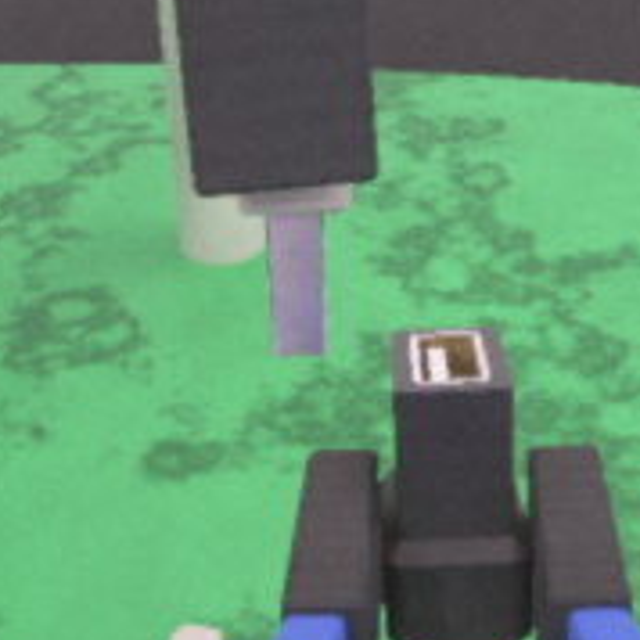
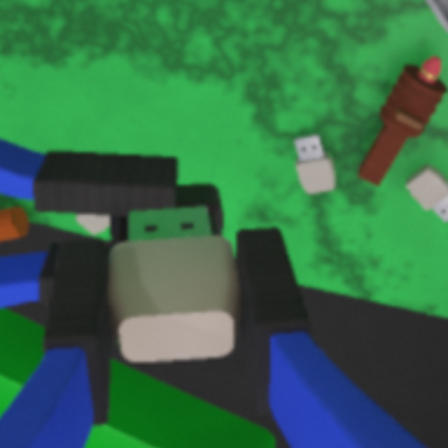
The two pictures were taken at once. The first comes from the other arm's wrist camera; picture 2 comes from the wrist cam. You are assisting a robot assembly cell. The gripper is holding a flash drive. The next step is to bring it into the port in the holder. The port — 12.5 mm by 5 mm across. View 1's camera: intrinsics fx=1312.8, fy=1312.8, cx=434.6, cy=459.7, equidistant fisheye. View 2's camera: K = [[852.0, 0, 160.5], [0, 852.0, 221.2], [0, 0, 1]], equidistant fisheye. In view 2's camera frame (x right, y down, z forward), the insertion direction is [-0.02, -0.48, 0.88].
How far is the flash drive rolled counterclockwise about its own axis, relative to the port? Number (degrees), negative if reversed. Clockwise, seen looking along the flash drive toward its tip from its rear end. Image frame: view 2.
+3
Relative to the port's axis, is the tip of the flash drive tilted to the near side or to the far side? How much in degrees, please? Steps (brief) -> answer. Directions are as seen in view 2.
If it were straight, the flash drive would be seen about 29° from end-on
It's seen about 30° from end-on
Its rear end leans 30 - 29 = 1° to the far side, so its tip points to the near side
Answer: near side, 1°
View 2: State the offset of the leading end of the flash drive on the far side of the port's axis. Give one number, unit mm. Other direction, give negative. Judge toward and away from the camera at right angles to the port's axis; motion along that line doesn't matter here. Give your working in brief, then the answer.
View 2: tip at [168, 220], port at [169, 280]
View 1: tip at [300, 335], port at [448, 356]
Let g be the gap along the axis, d the offset away from view 2's camera, and s the offset to the right in view 2
s ≈ 0.5 mm
In view 2 it looks -9.1 mm out along the axis: 0.54 g + 0.84 d = -9.1
In view 1 it looks 2.1 mm out along the axis: 0.95 g + 0.02 d + 0.31 s = 2.1
Solving: g = 2.3 mm, d = -12.3 mm
Answer: -12.3
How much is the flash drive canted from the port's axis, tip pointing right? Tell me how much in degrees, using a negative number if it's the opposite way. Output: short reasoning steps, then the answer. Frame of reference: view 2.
Tip at [168, 220]
20 mm back along its center line: [174, 296]
If it were straight, that would be at [173, 292]
The difference has a component of 0.5 px right
At about 7.45 px/mm, that's 0.5 / 7.45 = 0.1 mm
Its rear end leans asin(0.1 / 20) = 0° that way
Answer: 0
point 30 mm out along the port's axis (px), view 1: [438, 0]
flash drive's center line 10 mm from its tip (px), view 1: [296, 220]
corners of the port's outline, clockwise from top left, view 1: [416, 336], [473, 334], [483, 379], [420, 382]
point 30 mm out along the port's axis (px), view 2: [176, 400]
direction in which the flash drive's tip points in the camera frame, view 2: [-0.03, -0.51, 0.86]
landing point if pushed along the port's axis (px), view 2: [168, 213]
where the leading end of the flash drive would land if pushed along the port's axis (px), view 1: [302, 363]
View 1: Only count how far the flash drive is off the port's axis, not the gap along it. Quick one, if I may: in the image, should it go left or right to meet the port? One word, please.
right
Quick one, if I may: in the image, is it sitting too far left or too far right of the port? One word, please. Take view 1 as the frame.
left
